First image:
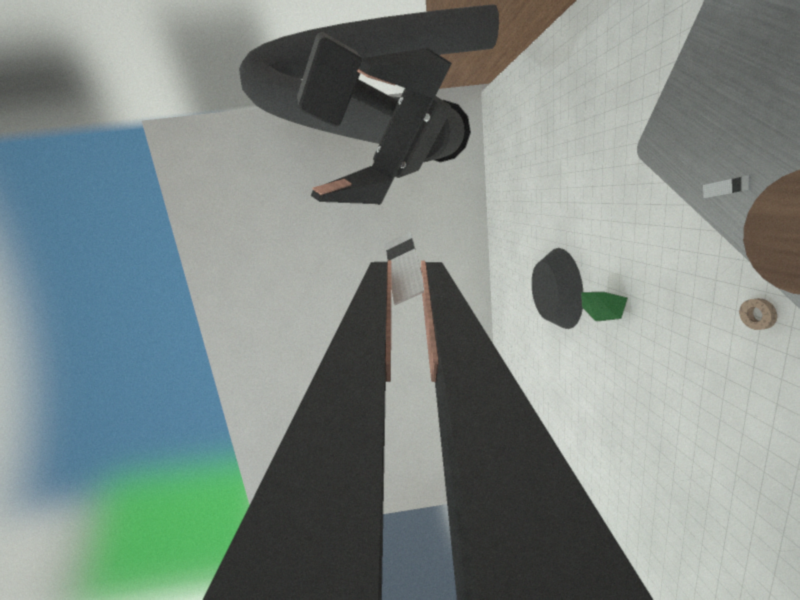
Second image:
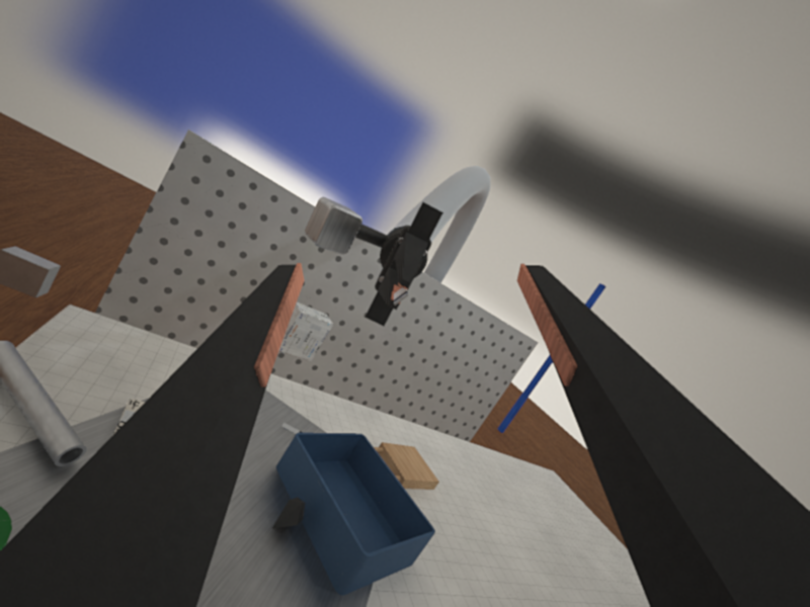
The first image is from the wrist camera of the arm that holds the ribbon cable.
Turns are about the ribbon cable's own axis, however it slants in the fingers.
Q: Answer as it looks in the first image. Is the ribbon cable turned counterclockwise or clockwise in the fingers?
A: counterclockwise
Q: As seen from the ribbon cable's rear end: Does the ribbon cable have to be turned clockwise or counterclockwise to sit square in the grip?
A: clockwise
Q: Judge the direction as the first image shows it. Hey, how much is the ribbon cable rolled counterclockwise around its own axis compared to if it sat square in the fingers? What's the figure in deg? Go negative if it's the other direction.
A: 26
